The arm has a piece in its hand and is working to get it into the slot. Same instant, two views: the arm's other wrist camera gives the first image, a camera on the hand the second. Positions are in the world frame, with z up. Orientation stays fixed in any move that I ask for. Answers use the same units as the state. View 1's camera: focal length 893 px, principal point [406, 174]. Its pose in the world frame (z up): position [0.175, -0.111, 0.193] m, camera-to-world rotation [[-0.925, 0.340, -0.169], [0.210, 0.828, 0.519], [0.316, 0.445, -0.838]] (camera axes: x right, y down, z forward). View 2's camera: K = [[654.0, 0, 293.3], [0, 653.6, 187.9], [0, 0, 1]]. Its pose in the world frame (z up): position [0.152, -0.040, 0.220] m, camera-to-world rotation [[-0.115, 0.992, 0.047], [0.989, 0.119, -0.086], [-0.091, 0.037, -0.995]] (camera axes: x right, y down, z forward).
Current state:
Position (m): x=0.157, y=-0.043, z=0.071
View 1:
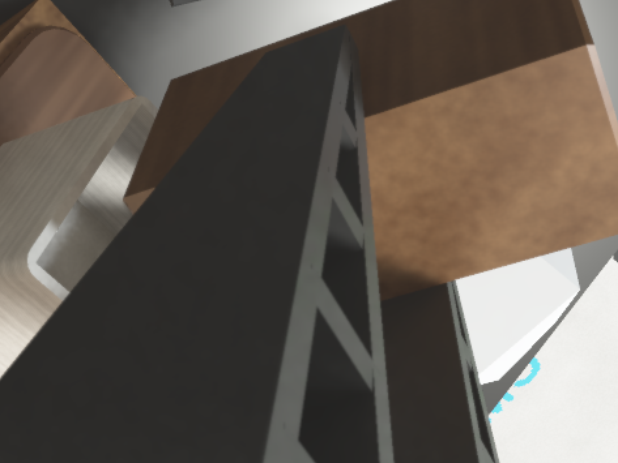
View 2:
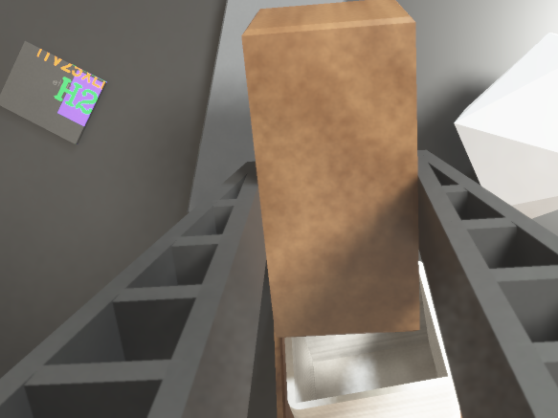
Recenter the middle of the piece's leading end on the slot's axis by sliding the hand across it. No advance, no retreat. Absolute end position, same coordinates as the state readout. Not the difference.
x=0.159, y=-0.040, z=0.075

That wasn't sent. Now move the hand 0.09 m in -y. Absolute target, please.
x=0.157, y=-0.133, z=0.071
